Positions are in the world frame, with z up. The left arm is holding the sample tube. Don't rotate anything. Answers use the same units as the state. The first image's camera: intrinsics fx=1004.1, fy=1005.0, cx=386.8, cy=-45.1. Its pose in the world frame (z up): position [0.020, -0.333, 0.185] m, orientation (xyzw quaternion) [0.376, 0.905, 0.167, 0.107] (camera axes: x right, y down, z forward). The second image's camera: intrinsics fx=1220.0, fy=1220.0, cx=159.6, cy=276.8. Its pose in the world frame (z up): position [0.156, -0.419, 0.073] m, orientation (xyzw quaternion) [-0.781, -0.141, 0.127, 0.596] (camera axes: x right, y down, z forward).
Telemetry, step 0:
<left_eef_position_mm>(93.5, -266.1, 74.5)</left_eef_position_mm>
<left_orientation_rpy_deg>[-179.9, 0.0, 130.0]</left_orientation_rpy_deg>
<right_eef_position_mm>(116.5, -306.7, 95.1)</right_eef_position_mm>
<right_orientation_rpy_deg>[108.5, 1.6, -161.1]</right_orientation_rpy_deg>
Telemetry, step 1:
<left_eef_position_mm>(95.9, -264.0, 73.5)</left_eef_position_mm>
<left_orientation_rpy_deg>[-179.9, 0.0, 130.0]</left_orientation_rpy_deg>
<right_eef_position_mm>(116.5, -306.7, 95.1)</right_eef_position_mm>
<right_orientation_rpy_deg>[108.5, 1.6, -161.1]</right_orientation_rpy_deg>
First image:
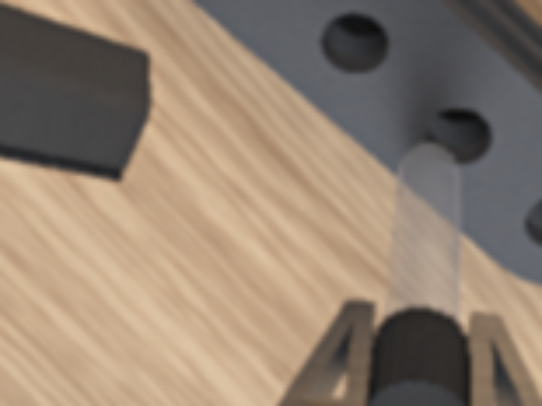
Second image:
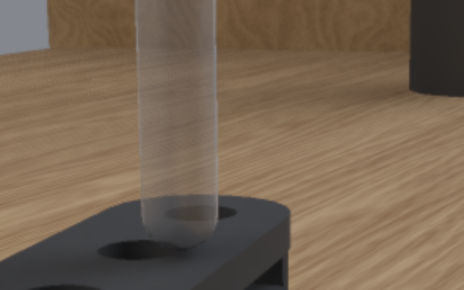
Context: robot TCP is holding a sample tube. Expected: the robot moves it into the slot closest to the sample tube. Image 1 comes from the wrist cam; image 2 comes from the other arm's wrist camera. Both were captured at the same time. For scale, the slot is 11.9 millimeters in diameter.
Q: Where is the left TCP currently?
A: (95.9, -264.0, 73.5)

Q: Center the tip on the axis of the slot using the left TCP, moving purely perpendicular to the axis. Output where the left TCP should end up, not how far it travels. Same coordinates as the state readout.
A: (89.2, -263.2, 73.5)

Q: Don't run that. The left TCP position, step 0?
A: (93.5, -266.1, 74.5)
